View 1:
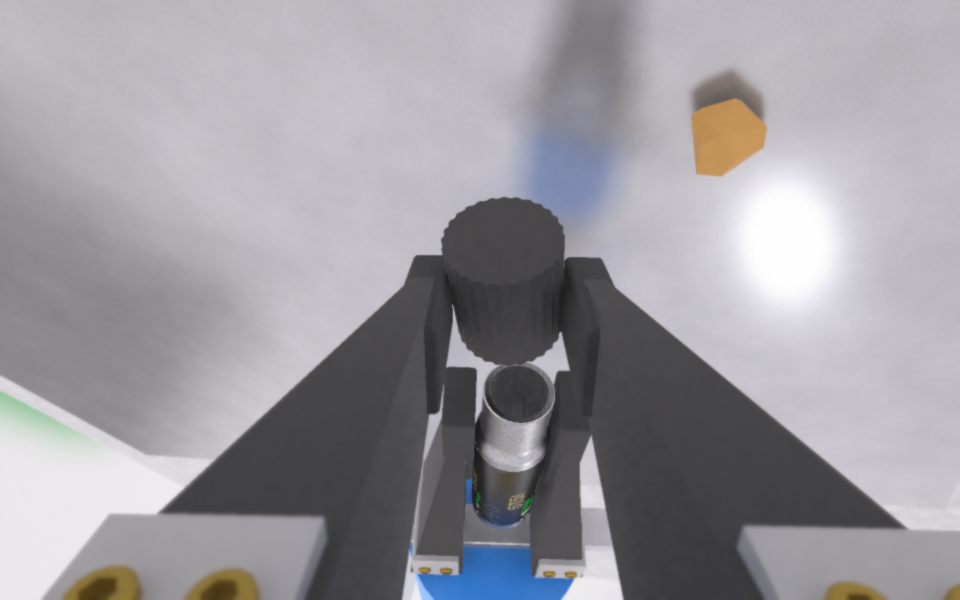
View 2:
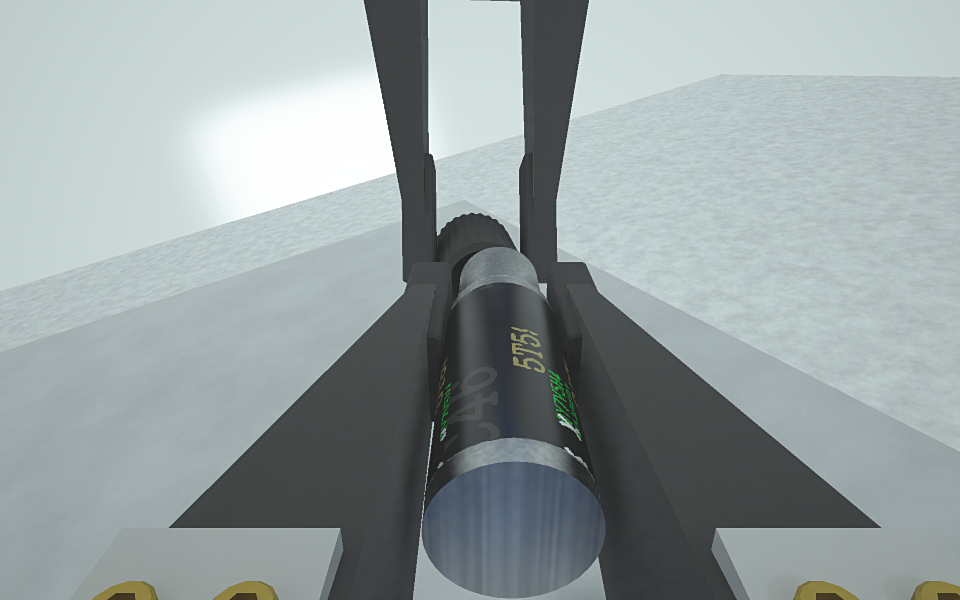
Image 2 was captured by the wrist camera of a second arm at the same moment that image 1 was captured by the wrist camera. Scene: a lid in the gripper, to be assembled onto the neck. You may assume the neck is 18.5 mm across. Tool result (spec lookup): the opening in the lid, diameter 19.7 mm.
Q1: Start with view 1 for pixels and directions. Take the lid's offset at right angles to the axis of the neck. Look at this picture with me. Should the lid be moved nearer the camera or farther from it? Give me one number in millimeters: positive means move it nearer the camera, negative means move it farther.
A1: +7.7 mm

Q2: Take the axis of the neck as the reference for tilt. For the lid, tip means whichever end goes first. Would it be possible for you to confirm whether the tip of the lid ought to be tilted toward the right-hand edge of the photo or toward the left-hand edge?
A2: It ought to be tilted toward the left-hand edge.

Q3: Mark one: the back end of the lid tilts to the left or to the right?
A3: left
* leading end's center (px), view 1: [509, 321]
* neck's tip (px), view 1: [519, 391]
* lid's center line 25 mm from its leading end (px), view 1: [503, 248]
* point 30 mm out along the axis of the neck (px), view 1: [530, 320]
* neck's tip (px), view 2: [498, 282]
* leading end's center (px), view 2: [483, 284]
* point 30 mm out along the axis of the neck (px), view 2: [496, 242]
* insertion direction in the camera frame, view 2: [0.00, 0.41, -0.91]
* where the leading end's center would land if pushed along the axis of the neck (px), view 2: [483, 313]
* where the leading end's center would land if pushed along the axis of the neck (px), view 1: [505, 363]
